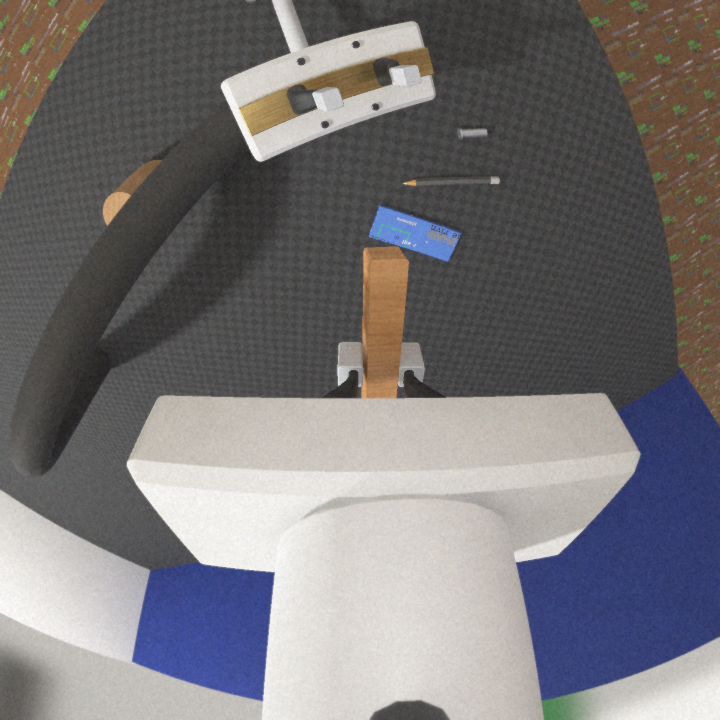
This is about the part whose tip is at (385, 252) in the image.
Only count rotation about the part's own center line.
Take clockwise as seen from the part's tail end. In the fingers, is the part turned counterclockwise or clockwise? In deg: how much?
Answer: clockwise, 8°
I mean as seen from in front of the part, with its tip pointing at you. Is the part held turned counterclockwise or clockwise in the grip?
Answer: counterclockwise
